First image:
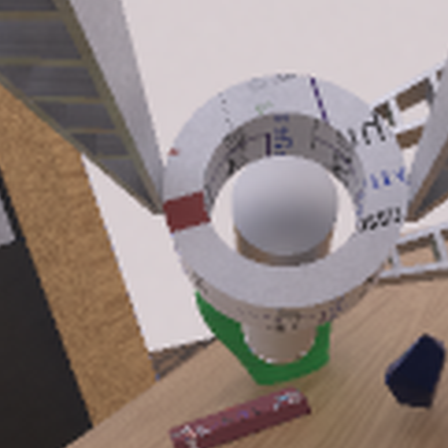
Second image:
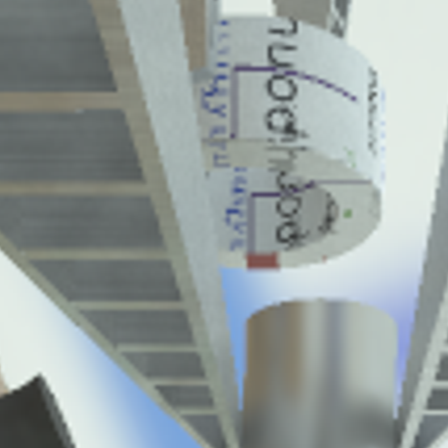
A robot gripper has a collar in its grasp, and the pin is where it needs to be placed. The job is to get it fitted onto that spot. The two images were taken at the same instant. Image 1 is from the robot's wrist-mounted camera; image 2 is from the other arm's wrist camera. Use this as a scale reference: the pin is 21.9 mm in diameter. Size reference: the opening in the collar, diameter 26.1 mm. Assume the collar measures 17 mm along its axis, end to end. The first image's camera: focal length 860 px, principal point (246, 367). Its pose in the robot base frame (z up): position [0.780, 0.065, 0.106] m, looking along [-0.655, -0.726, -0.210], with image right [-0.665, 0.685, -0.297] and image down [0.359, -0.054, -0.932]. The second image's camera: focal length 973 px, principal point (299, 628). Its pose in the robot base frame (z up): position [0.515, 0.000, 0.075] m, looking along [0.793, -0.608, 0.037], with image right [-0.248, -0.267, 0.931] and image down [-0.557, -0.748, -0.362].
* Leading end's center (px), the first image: (283, 224)
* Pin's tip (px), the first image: (284, 203)
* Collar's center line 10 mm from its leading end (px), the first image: (284, 204)
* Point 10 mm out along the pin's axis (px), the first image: (285, 184)
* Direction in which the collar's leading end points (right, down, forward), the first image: [0.03, 0.18, 0.98]
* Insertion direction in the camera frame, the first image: [0.03, 0.17, 0.99]
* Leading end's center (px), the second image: (251, 213)
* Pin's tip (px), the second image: (320, 328)
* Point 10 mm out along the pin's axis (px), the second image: (321, 261)
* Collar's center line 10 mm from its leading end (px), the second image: (253, 148)
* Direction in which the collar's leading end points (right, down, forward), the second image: [-0.02, 1.00, -0.06]
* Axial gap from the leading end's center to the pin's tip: 18.8 mm
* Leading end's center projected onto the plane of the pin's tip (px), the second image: (250, 337)
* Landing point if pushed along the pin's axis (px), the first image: (282, 255)
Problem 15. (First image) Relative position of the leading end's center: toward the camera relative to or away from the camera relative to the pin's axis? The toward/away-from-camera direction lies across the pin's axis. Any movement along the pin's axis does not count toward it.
Toward
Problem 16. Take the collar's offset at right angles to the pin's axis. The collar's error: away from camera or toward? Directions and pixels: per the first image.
Toward the camera.
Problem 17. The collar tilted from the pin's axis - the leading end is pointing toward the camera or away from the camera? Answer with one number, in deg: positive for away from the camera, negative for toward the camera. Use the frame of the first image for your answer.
0
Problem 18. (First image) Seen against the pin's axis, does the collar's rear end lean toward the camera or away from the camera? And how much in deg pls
0°
